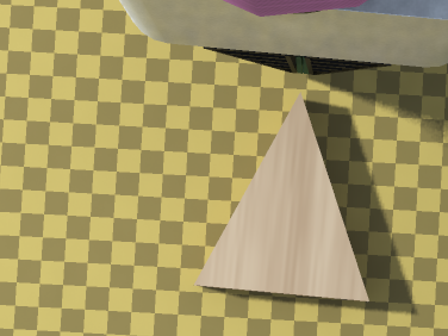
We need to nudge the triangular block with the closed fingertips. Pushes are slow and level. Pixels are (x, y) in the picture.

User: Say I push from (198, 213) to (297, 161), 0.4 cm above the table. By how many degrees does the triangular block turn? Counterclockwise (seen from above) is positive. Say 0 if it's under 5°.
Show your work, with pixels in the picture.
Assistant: In the picture, it goes mostly right.
The center of mass is at (288, 227).
The push's line passes above the center of mass.
Pushing right, above the center of mass, turns it clockwise.
Answer: -18
